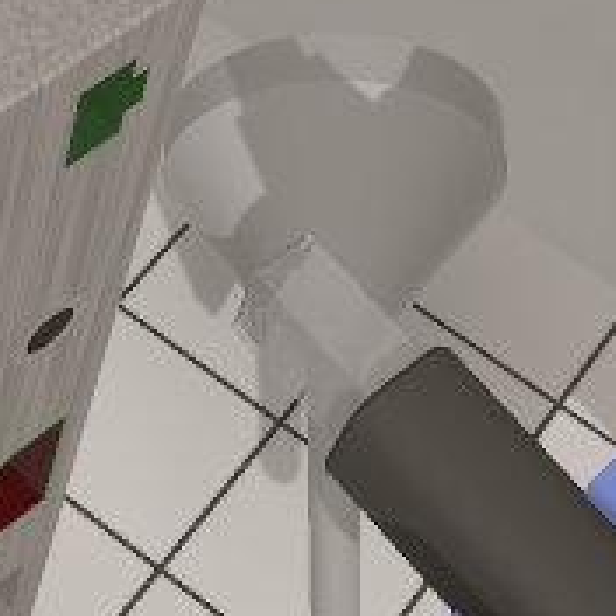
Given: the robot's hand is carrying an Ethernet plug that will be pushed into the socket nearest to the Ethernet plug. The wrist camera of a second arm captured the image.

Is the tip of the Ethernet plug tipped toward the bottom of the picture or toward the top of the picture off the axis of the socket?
up
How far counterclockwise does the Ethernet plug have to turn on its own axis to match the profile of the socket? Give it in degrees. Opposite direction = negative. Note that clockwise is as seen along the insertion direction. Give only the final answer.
-3
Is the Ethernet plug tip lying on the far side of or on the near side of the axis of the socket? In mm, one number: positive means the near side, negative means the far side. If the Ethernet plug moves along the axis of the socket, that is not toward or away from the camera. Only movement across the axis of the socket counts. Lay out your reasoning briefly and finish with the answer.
Tip at [268, 280], socket at [100, 114]
Gap along the axis ≈ 20.3 mm
Pushed straight in, it lands at [118, 130]
Its miss has a component of 24.1 px to the far side
Scale that way ≈ 3.79 px/mm
Offset = 24.1 / 3.79 = 6.4 mm
Answer: -6.4
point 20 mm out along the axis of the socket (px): [252, 266]
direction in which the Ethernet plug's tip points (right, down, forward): [-0.62, -0.71, 0.34]
